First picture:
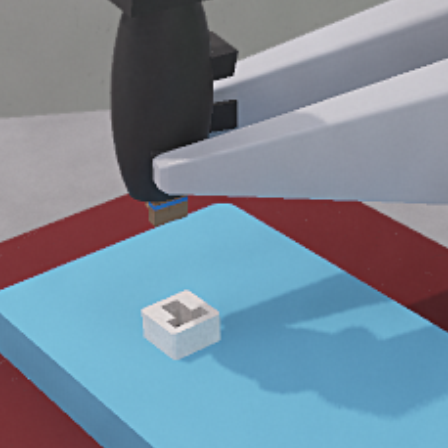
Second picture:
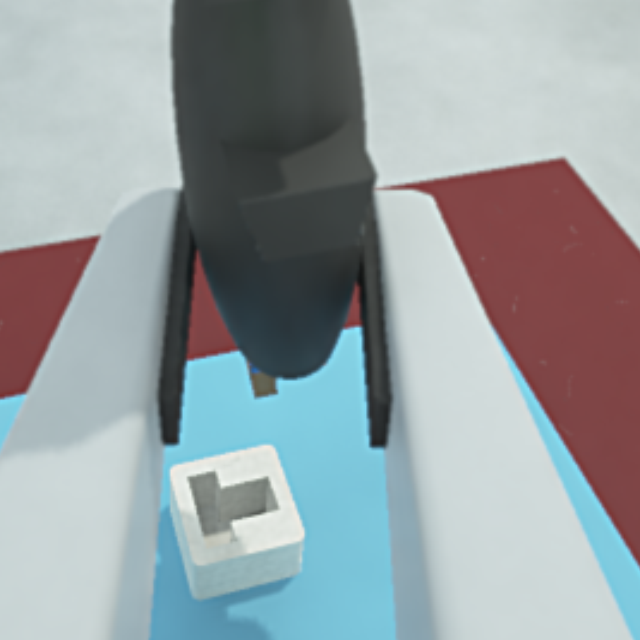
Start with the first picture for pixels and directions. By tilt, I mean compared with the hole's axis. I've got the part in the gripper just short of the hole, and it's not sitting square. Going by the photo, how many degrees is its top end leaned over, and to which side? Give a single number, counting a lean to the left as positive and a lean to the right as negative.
-4°

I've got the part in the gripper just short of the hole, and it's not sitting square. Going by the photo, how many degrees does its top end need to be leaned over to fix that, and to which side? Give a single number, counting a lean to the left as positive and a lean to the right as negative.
4°

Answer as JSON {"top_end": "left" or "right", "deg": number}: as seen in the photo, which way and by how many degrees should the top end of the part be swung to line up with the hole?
{"top_end": "left", "deg": 4}

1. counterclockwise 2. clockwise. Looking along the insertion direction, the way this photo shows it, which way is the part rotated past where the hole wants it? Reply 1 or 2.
2

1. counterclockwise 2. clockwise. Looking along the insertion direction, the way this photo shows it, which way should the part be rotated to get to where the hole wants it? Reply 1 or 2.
1

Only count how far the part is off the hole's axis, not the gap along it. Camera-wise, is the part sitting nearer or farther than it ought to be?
farther

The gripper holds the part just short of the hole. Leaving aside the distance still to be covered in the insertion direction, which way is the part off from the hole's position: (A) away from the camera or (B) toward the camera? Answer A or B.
A

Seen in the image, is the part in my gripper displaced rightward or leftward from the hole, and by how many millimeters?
Leftward, 2 mm

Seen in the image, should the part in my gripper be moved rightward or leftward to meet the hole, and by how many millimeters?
Rightward, 2 mm

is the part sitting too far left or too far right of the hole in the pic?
too far left

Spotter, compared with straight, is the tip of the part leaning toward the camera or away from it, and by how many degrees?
Away from the camera, 5°
